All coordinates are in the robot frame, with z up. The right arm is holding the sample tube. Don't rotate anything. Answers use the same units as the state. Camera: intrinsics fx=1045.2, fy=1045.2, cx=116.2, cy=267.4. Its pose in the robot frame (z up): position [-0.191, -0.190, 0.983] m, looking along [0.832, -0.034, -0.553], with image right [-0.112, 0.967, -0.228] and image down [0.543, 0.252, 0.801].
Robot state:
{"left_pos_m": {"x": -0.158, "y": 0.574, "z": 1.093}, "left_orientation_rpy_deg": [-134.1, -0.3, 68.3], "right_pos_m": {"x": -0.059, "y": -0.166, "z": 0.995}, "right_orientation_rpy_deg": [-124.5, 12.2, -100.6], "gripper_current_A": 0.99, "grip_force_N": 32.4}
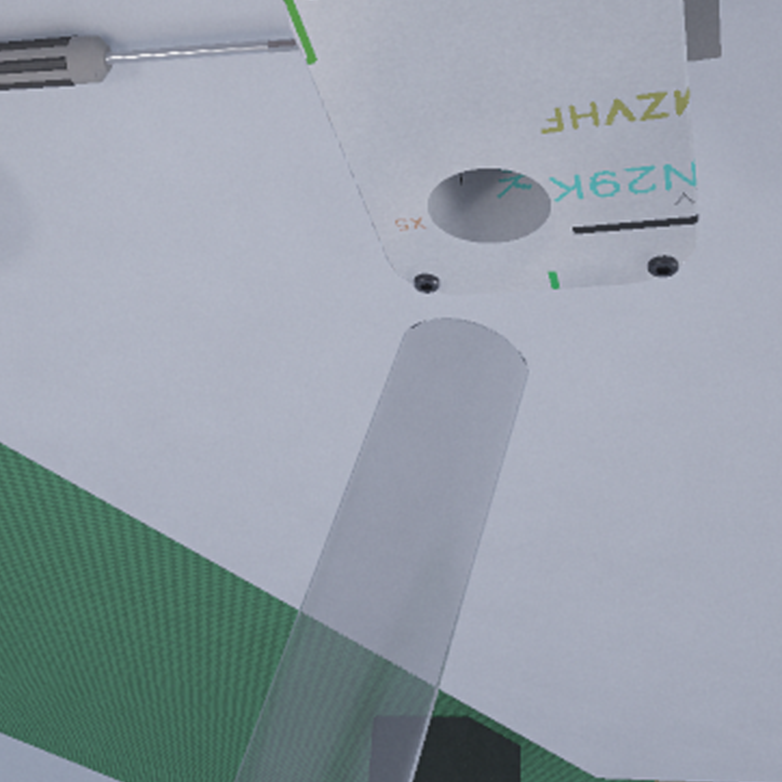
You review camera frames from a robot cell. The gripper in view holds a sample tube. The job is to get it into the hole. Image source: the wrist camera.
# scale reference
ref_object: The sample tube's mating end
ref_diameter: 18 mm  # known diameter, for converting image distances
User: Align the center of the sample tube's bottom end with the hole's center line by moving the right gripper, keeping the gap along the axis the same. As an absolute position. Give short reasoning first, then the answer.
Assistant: Now at {"x": -0.059, "y": -0.166, "z": 0.995}
Move by {"x": 0.000, "y": 0.003, "z": 0.000}
x: -0.059 + 0.000 = -0.059
y: -0.166 + 0.003 = -0.163
z: 0.995 + 0.000 = 0.995
Final answer: {"x": -0.059, "y": -0.163, "z": 0.995}
